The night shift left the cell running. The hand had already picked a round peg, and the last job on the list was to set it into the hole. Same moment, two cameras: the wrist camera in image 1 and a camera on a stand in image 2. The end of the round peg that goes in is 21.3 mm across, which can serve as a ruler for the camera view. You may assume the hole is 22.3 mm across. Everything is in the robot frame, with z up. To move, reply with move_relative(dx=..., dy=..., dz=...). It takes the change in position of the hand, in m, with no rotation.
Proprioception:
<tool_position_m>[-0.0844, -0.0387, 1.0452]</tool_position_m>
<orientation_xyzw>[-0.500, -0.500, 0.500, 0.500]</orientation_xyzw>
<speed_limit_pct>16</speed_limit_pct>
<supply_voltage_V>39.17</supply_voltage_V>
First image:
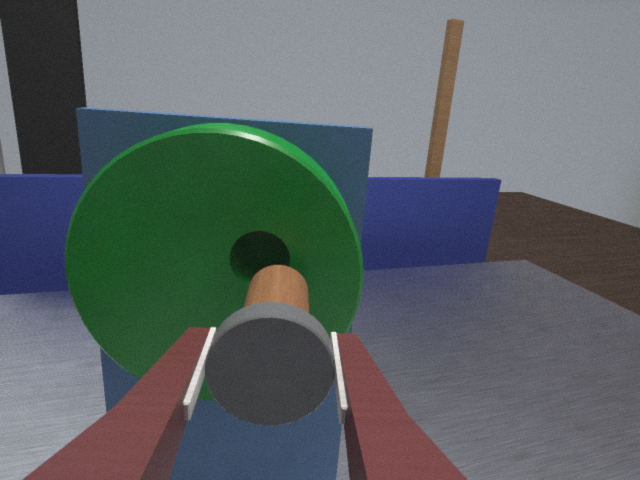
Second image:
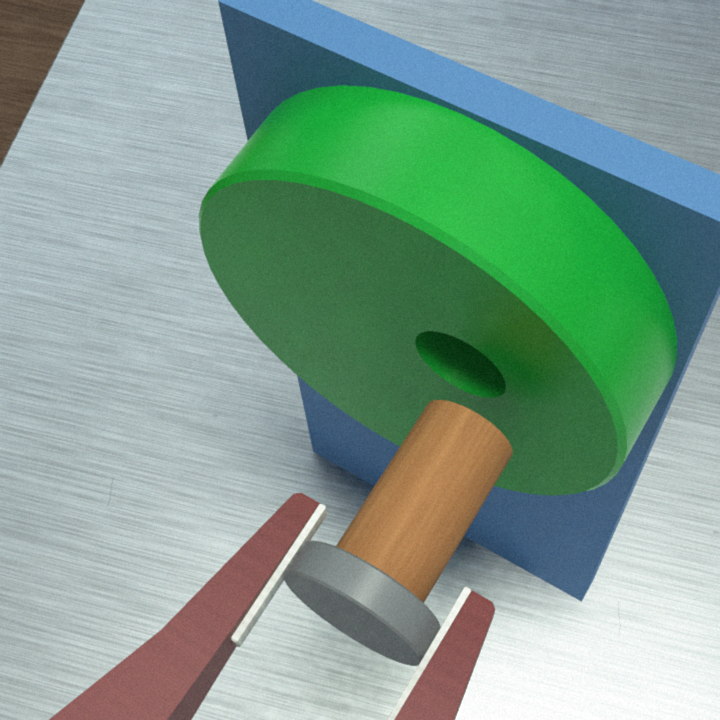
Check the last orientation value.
[-0.500, -0.500, 0.500, 0.500]
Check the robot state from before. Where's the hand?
[-0.0844, -0.0387, 1.0452]
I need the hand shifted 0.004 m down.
move_relative(dx=0.0000, dy=0.0000, dz=-0.0040)
